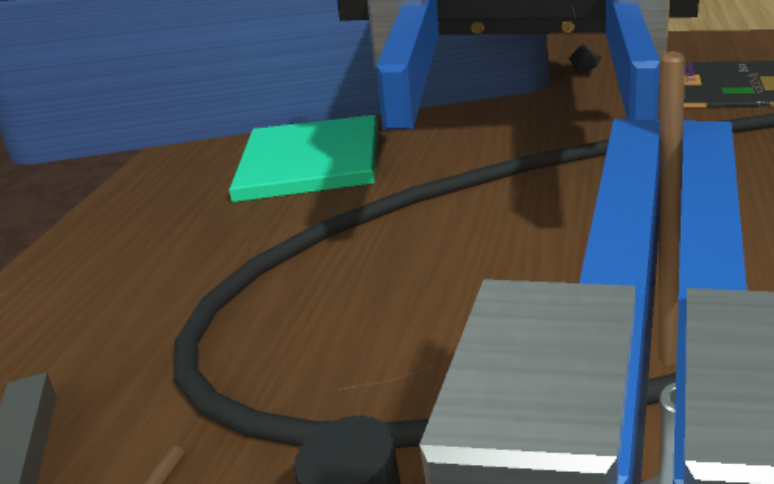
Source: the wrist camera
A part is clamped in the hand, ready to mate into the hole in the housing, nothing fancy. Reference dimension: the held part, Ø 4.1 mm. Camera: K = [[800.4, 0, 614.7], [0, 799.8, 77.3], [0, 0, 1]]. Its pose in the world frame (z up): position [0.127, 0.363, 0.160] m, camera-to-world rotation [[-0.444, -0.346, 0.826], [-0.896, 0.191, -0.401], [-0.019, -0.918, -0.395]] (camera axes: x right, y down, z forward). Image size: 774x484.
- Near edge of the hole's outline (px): (679, 404)

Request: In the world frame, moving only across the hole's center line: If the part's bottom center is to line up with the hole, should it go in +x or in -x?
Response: -x
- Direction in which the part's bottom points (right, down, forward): [0.02, 0.92, 0.40]
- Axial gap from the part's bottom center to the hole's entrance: 9.4 mm
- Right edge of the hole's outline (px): (691, 396)
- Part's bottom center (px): (669, 359)
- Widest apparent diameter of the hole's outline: 22 px
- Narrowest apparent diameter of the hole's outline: 17 px
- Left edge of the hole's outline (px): (668, 395)
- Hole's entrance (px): (680, 396)

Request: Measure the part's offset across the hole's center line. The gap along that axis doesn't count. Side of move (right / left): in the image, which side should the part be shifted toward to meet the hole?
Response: Right

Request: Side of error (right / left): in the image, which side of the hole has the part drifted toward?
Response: Left
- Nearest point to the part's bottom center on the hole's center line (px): (680, 359)
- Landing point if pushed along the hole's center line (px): (668, 395)

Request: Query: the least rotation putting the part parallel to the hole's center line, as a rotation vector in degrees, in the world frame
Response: [0, 0, 0]
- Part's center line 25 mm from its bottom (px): (670, 253)
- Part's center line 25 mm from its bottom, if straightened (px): (670, 253)
